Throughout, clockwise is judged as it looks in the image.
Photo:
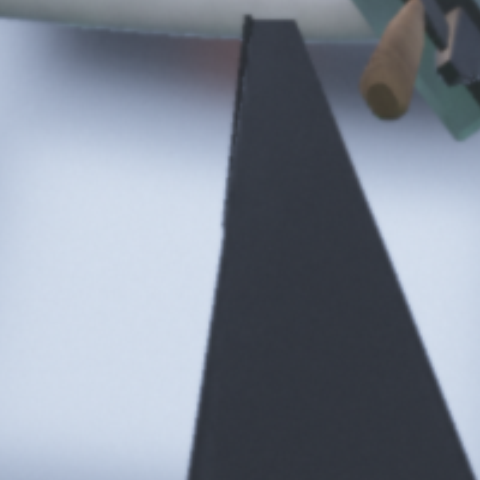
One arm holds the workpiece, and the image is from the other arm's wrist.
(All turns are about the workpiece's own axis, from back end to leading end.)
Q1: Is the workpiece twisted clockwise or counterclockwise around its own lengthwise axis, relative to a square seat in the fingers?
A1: Clockwise
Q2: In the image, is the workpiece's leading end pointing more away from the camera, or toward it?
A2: Toward
